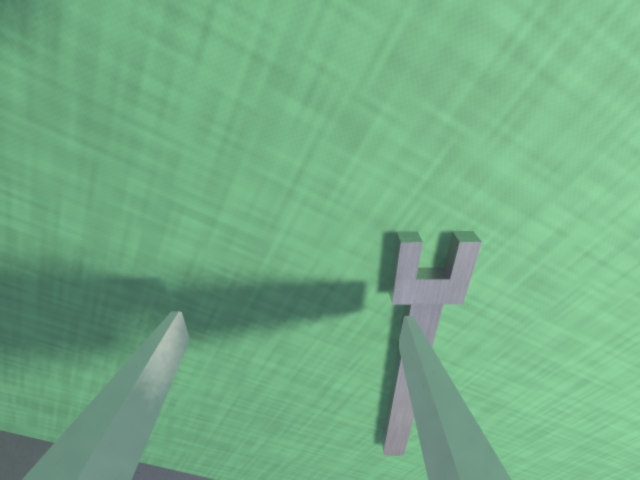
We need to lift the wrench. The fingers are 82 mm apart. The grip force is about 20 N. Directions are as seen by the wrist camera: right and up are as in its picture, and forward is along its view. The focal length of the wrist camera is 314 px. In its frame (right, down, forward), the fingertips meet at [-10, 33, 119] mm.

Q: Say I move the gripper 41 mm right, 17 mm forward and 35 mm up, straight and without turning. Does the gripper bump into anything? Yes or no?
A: Yes

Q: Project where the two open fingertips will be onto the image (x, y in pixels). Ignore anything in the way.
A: [297, 232] and [487, 236]

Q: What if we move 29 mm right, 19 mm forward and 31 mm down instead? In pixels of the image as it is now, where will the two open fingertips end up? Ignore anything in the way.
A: [269, 384] and [456, 388]
